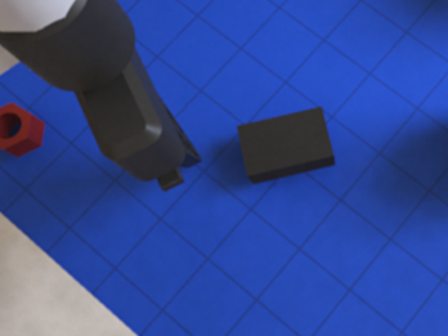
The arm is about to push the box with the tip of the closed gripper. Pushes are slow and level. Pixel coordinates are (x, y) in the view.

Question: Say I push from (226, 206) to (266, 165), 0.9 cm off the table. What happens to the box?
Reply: It slides along with almost no turn.
